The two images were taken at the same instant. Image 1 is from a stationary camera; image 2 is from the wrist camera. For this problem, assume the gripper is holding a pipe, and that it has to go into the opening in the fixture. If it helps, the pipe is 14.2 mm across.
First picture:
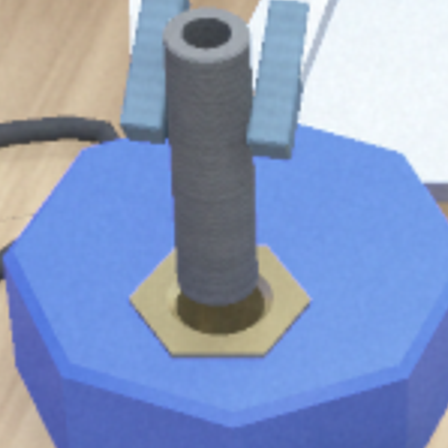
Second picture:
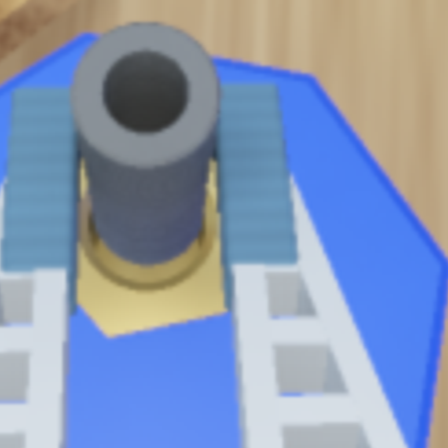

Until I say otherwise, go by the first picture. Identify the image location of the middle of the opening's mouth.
(220, 298)
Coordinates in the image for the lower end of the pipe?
(217, 277)
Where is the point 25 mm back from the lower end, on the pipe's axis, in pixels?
(212, 167)
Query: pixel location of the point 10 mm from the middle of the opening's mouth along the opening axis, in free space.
(218, 256)
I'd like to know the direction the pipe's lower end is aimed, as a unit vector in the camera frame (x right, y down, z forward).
[-0.06, 0.66, 0.75]
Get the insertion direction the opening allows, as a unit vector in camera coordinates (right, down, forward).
[-0.06, 0.66, 0.75]
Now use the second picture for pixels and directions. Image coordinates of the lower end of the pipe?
(148, 211)
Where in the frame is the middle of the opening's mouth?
(147, 221)
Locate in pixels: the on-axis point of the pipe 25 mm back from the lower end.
(147, 165)
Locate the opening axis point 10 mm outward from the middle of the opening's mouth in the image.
(146, 205)
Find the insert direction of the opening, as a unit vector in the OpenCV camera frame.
[-0.03, 0.26, 0.96]
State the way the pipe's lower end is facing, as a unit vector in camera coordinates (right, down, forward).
[-0.03, 0.26, 0.97]
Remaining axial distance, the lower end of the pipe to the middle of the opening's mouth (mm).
5 mm
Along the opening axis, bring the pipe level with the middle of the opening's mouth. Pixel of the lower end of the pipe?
(148, 219)
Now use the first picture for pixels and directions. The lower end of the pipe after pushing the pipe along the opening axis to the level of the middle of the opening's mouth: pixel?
(218, 299)
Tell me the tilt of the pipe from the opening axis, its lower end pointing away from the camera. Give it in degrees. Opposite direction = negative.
0
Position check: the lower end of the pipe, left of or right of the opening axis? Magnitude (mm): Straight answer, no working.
0 mm
